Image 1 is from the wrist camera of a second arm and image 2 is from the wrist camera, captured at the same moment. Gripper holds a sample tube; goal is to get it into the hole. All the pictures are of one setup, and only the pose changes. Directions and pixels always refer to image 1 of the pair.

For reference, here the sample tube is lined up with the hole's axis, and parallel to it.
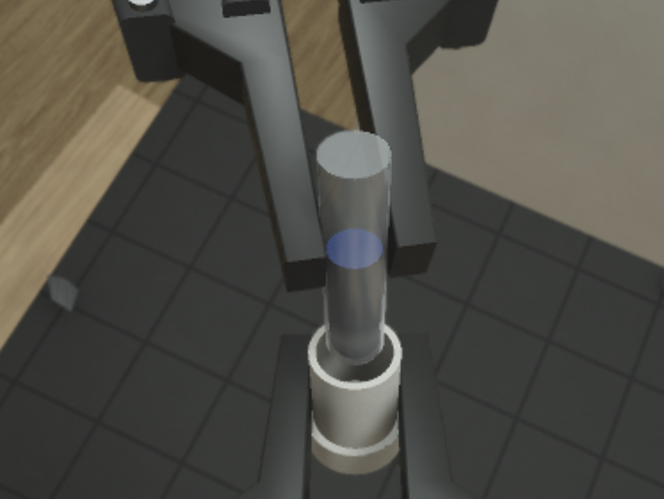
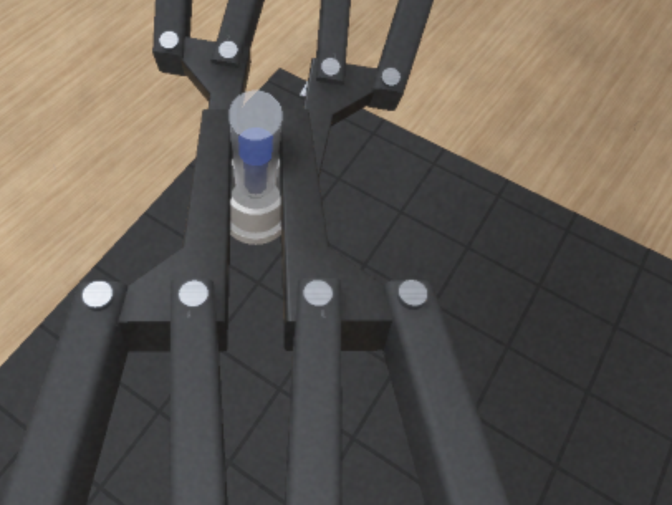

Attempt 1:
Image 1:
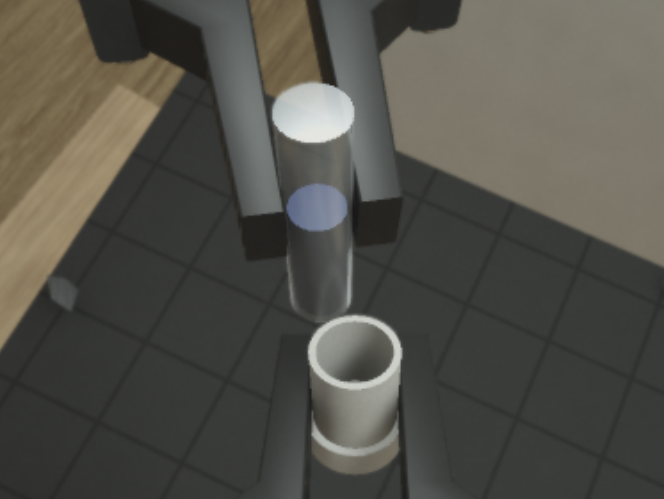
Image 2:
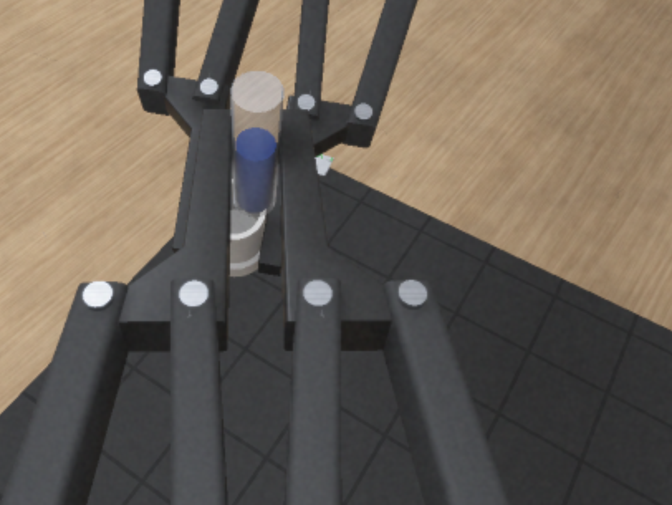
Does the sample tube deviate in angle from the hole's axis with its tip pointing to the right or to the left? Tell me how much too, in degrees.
0.7° left
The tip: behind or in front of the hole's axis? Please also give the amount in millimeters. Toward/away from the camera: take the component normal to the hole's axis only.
1.8 mm behind
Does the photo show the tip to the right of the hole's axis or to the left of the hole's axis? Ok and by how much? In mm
5.3 mm left
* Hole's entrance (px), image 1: (354, 351)

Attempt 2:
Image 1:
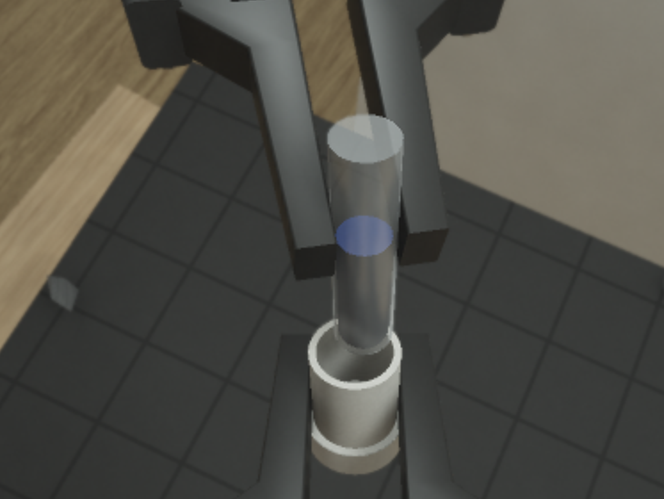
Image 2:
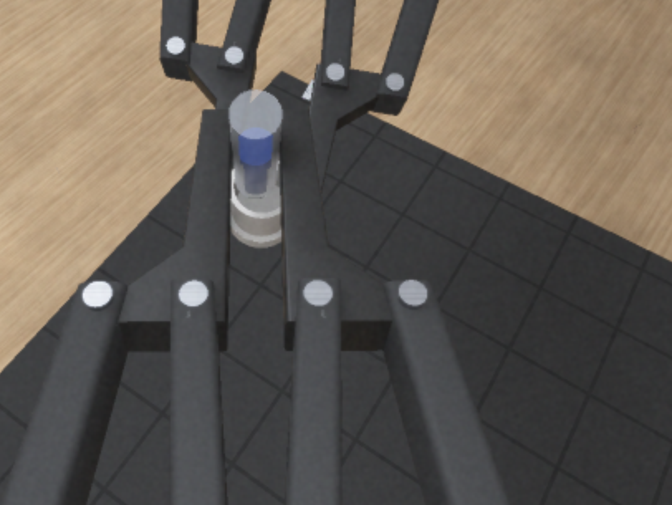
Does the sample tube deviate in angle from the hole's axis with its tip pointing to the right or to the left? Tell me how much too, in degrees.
0.1° left
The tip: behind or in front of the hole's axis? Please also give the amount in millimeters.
0.2 mm behind
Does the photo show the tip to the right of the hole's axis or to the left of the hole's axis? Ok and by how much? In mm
1.4 mm right
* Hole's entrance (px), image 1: (354, 351)

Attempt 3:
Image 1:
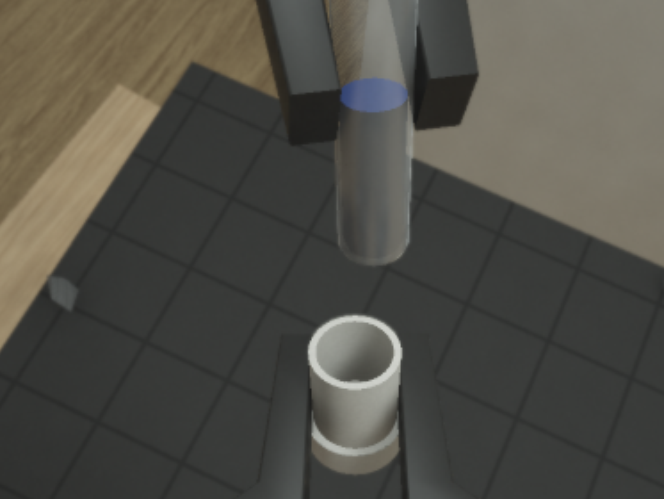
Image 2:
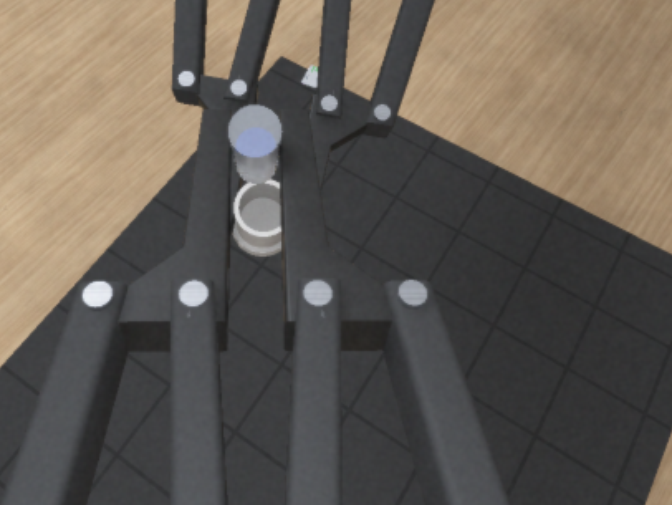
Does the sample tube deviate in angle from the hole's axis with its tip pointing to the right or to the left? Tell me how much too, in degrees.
0.8° right
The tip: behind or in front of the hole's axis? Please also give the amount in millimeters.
3.7 mm in front
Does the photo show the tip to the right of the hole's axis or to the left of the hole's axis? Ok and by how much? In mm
2.7 mm right
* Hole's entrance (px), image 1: (354, 351)

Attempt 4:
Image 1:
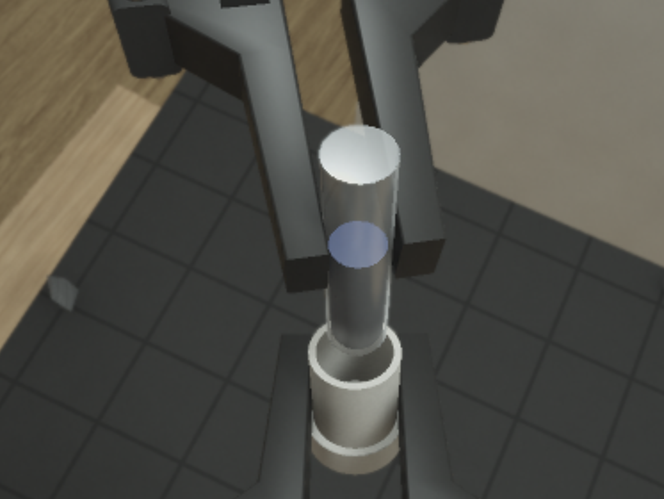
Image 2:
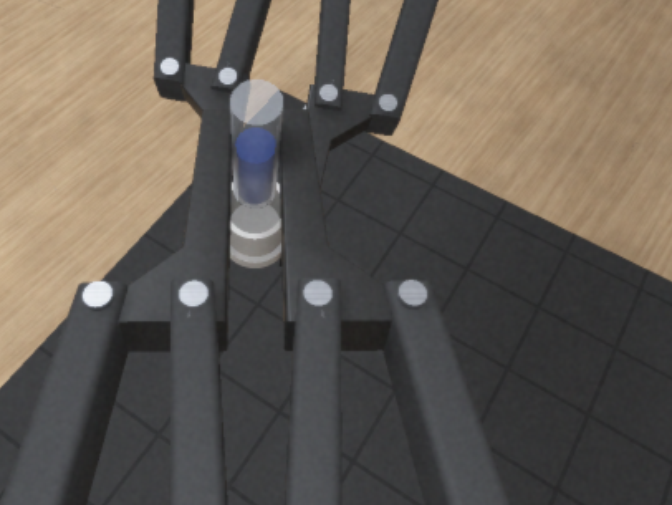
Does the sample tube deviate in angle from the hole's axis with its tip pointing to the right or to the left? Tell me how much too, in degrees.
0.6° left
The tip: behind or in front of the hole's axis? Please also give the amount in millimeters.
1.5 mm in front
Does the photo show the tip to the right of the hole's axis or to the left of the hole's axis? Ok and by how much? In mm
0.3 mm right
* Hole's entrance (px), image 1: (354, 351)
